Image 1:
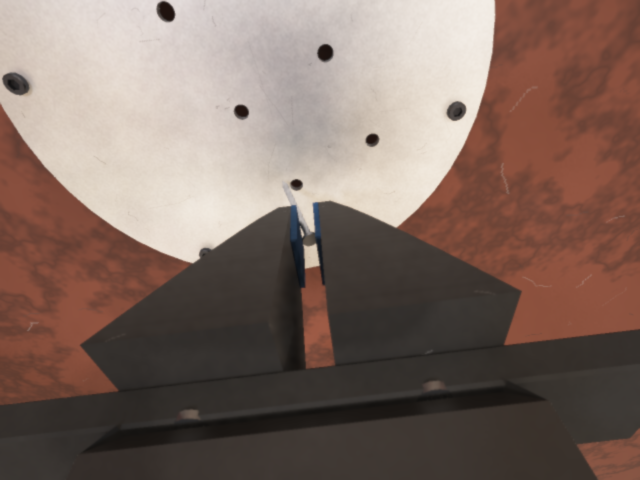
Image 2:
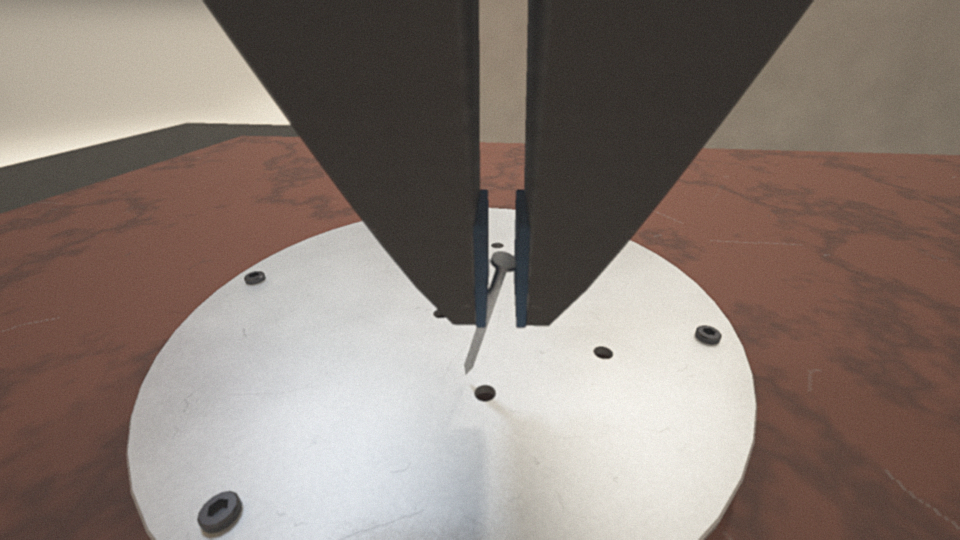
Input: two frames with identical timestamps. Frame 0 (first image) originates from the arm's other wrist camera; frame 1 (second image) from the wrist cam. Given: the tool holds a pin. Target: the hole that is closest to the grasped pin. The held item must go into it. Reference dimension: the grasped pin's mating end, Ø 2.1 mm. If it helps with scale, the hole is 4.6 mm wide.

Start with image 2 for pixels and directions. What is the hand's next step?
Swing the pin's tail end 14° left and 8° farther from the camera, pivoting on its tip. Shift the pin 3.9 mm right and 3.5 mm closer to the camera. Then guide it straight in.
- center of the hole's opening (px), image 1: (296, 185)
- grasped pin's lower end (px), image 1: (282, 181)
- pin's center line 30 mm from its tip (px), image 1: (309, 237)
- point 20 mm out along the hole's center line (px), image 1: (296, 216)
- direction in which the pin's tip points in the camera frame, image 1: [-0.32, -0.64, 0.69]
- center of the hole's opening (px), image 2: (485, 393)
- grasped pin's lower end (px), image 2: (465, 374)
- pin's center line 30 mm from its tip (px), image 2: (502, 265)
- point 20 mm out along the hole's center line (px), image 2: (483, 316)
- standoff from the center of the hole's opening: 2.0 mm
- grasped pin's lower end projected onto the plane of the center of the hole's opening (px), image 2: (466, 381)
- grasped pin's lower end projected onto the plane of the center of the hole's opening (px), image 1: (283, 178)
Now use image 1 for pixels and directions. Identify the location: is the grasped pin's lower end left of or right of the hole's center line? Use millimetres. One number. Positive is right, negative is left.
-4.7
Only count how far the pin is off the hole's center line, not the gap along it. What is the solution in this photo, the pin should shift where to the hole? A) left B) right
B
